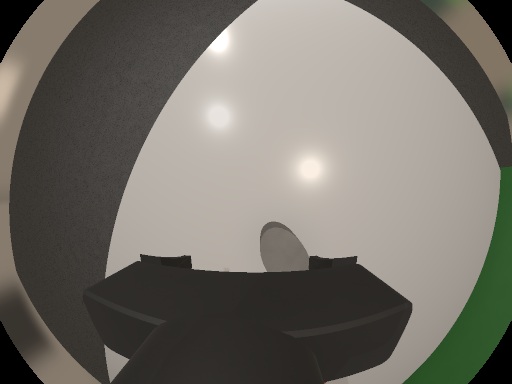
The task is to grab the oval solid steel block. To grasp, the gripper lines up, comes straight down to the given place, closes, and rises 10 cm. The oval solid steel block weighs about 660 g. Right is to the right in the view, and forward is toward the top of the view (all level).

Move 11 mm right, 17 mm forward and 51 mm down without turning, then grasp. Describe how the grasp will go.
It slips out as the fingers close.

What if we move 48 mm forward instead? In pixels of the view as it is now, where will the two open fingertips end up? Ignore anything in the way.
[188, 202] and [312, 200]

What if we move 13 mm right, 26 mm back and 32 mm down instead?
[218, 274] and [311, 273]

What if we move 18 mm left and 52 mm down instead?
[193, 243] and [279, 244]

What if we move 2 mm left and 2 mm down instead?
[190, 260] and [305, 261]
